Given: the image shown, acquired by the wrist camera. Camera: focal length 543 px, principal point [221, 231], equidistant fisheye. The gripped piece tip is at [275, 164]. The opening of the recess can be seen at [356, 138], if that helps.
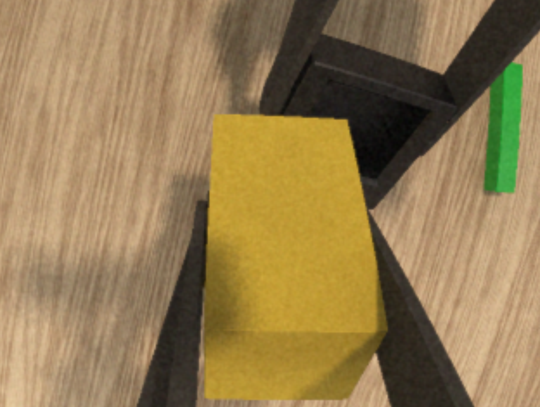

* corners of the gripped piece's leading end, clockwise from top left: [213, 113], [346, 119], [325, 207], [212, 203]
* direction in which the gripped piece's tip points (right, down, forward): [0.02, -0.77, 0.63]
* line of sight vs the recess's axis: 48°
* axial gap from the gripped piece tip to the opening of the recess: 22.5 mm
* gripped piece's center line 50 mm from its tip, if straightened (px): [286, 298]
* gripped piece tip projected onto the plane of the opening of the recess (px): [270, 117]
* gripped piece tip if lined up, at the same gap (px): [367, 184]
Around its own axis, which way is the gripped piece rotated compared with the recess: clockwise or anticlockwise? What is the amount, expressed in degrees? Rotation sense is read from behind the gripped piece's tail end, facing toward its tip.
anticlockwise, 16°
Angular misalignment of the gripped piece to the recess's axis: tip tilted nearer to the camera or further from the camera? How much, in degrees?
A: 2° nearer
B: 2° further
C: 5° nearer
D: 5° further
D
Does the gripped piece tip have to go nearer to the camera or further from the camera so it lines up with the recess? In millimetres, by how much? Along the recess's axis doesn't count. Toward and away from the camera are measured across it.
further, 18.6 mm
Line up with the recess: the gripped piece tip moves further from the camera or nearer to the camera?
further
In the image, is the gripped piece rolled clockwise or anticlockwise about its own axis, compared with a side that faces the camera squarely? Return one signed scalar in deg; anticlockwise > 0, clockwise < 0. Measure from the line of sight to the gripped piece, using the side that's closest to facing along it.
-8
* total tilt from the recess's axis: 5°
